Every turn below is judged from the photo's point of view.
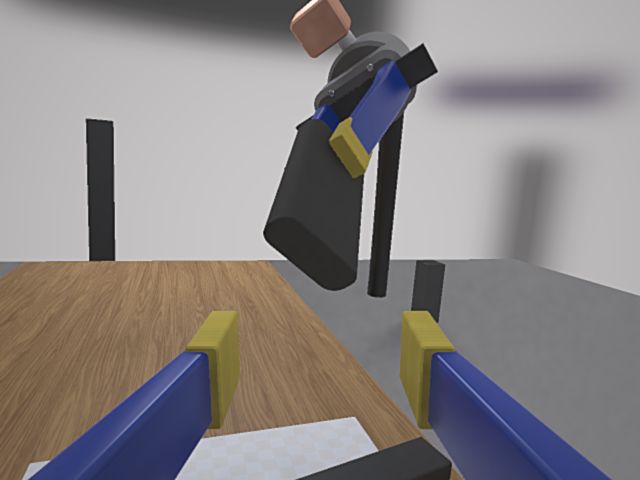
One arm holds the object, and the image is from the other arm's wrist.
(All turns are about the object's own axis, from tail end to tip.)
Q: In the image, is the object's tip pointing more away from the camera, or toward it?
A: toward
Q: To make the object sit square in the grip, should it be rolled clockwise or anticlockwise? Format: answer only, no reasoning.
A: clockwise
